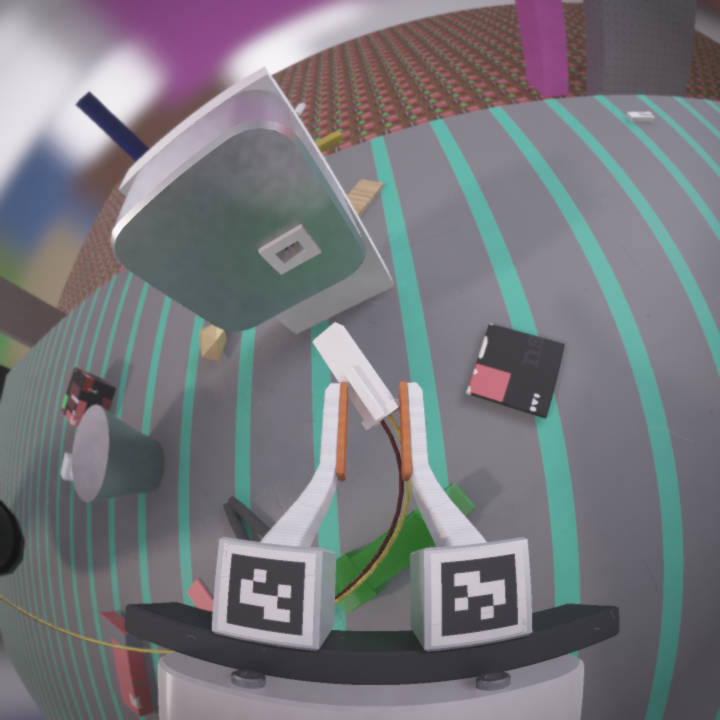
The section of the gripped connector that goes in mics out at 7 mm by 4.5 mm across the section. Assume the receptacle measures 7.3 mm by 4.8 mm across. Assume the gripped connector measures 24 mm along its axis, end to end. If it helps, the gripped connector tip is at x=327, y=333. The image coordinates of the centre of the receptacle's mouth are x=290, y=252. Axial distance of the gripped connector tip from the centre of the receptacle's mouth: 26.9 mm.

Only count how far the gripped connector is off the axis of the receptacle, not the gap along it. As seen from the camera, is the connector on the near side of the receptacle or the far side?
far

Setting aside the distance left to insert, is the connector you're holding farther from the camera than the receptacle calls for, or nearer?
Farther
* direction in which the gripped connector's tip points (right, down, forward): [-0.54, -0.78, 0.30]
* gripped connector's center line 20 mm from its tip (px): x=375, y=403

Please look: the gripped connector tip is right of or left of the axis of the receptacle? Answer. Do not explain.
right

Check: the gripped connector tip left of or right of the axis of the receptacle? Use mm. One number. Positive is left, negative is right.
-4
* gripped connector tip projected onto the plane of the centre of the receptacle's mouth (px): x=306, y=255

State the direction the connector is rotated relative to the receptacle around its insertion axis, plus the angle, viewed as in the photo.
counterclockwise, 5°

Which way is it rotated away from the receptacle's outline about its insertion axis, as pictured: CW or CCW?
CCW
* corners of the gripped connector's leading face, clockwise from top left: x=312, y=340, x=334, y=321, x=342, y=325, x=321, y=343

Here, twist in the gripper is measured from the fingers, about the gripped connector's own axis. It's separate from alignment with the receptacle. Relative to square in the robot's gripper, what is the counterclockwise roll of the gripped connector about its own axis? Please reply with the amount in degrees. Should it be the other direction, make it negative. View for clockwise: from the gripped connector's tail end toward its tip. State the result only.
22

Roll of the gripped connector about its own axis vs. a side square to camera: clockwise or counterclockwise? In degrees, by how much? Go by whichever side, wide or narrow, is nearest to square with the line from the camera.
counterclockwise, 15°
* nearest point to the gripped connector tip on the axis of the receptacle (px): x=308, y=331

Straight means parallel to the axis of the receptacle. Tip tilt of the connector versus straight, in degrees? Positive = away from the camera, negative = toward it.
-8°

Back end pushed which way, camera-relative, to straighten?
Toward the camera.
